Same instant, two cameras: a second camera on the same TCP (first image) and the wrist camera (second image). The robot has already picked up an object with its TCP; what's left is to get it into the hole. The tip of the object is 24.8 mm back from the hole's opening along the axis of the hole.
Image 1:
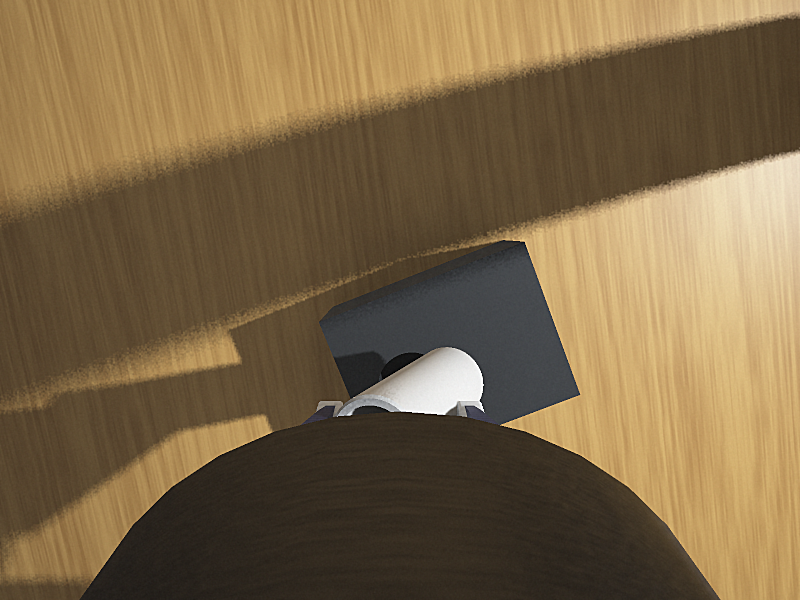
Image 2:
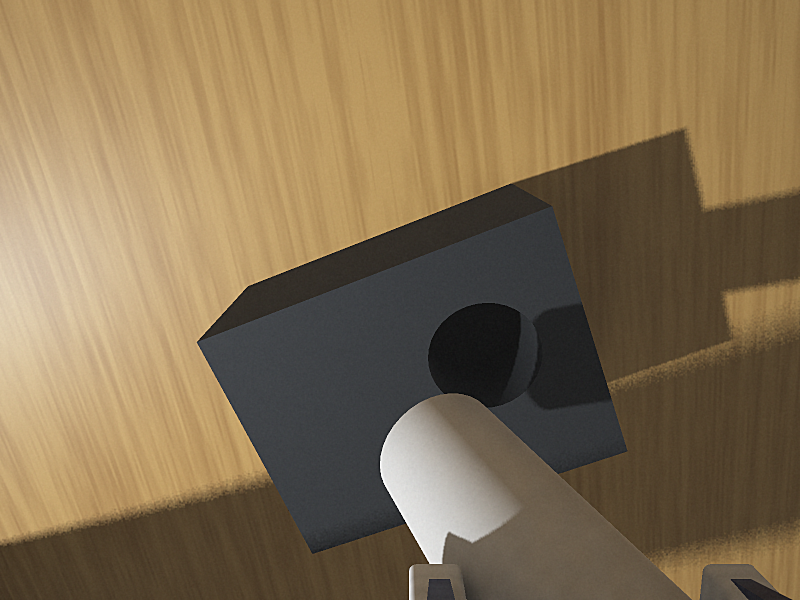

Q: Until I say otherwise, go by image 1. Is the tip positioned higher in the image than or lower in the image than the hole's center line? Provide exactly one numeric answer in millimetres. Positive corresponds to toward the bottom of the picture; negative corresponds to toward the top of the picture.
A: -8.1
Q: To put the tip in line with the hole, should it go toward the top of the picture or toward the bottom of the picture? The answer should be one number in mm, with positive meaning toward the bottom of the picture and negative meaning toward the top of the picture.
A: 8.1
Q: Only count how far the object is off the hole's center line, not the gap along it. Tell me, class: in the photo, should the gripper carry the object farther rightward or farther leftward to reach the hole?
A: It should carry it farther leftward.
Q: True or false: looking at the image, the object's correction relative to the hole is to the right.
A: False
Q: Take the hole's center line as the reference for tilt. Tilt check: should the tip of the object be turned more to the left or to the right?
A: left
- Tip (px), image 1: (448, 382)
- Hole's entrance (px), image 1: (411, 385)
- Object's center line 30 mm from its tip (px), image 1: (418, 407)
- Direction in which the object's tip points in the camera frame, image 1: [0.36, -0.10, 0.93]
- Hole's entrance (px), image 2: (485, 357)
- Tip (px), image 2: (440, 451)
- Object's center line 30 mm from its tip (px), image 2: (532, 567)
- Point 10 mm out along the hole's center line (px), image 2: (492, 376)
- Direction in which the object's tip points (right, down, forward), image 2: [-0.36, -0.30, 0.88]
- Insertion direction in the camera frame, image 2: [0.00, -0.31, 0.95]
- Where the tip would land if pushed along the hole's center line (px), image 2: (432, 389)
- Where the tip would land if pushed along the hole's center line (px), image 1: (442, 364)
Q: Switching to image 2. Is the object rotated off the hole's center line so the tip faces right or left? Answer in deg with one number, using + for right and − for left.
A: -20
